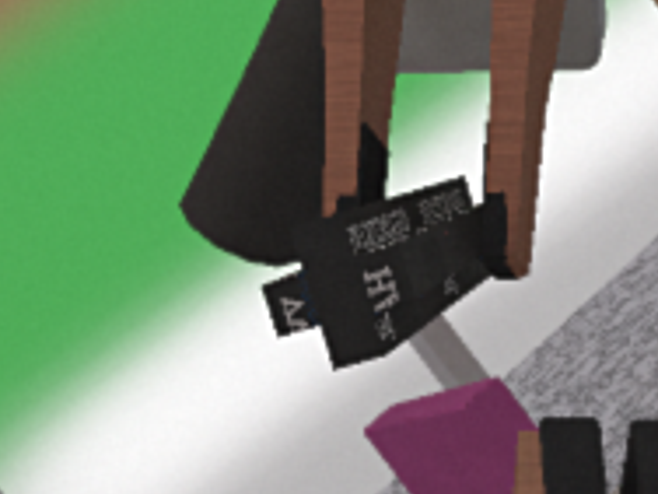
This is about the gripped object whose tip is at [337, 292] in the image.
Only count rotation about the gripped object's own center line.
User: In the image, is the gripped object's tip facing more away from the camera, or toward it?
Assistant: toward
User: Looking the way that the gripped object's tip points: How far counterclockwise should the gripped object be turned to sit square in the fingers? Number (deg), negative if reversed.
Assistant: 15.8
